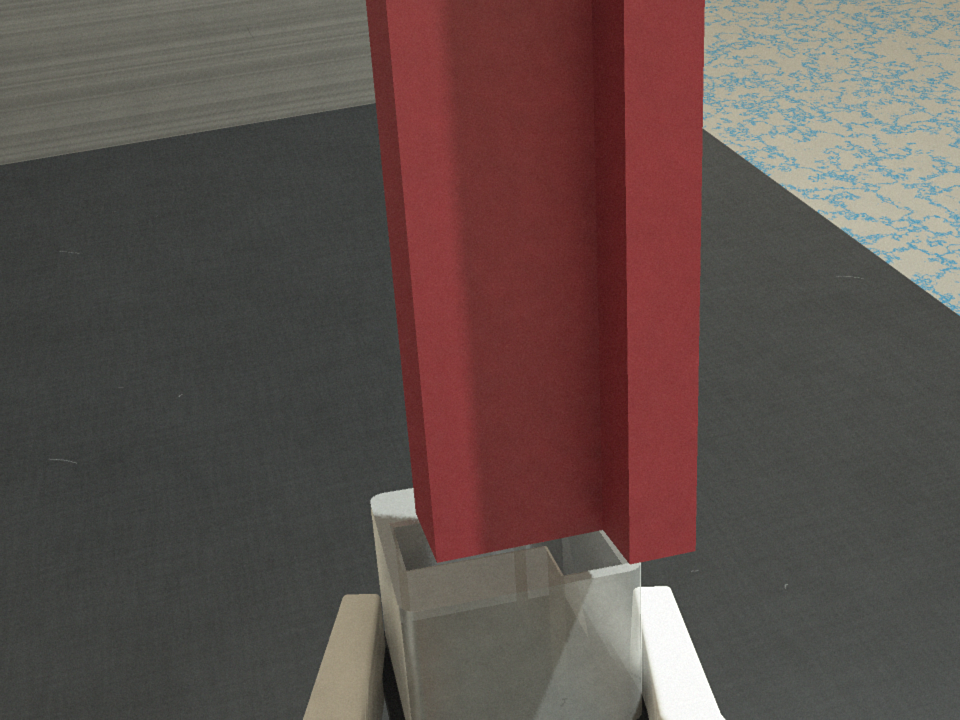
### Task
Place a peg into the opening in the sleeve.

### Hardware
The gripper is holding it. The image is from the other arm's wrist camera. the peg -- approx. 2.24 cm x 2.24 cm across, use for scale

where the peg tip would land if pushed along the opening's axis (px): [542, 605]
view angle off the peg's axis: 60°
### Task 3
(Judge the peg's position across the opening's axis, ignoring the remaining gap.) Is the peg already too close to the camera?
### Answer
Yes
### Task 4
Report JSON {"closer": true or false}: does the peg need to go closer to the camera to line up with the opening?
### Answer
{"closer": false}
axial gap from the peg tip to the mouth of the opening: 10.4 mm
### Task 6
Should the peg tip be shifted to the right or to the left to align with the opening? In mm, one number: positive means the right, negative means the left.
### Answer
-4.6
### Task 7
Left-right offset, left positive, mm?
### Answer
-4.6 mm
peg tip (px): [537, 515]
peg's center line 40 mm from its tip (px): [517, 92]
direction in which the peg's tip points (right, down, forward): [0.06, 0.93, 0.35]
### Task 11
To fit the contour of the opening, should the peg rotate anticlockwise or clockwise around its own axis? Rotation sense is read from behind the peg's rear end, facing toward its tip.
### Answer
clockwise
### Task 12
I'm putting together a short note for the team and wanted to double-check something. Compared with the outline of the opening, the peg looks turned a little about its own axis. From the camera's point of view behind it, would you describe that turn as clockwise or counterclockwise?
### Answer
Counterclockwise
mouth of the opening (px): [495, 528]
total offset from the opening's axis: 16.4 mm
